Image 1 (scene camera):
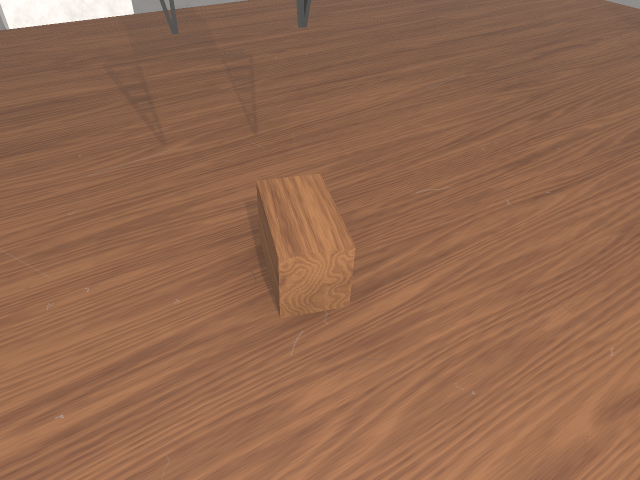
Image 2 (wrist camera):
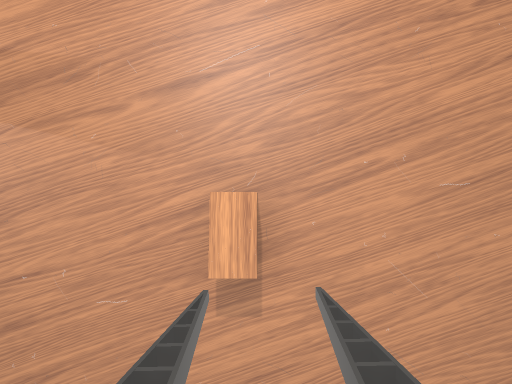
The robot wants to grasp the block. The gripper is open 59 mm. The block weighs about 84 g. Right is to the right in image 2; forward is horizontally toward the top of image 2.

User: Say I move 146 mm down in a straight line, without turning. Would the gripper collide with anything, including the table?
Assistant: Yes
